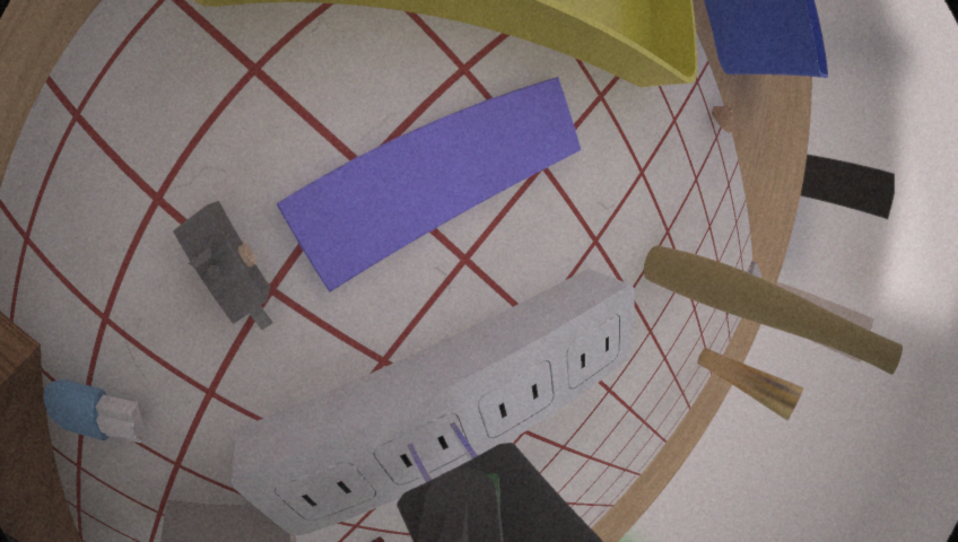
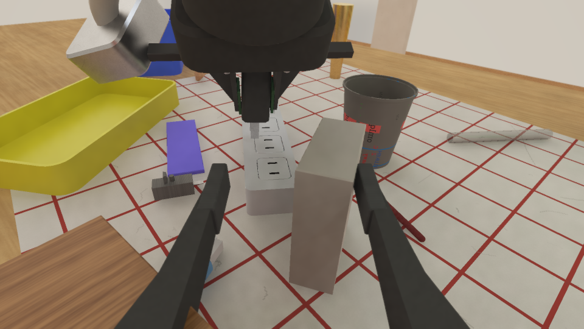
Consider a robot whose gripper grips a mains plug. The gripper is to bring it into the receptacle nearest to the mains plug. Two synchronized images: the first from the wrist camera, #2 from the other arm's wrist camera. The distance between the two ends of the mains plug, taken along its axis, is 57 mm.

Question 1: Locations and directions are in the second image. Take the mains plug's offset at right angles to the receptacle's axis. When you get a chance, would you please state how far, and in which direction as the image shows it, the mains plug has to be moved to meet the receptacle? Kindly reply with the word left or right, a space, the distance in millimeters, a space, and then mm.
right 11 mm
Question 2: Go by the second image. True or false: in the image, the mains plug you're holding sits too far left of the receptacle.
True
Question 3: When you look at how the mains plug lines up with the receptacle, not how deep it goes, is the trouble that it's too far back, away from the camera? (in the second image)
Yes
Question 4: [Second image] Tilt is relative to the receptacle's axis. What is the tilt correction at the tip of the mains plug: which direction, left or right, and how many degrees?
Right, 3°
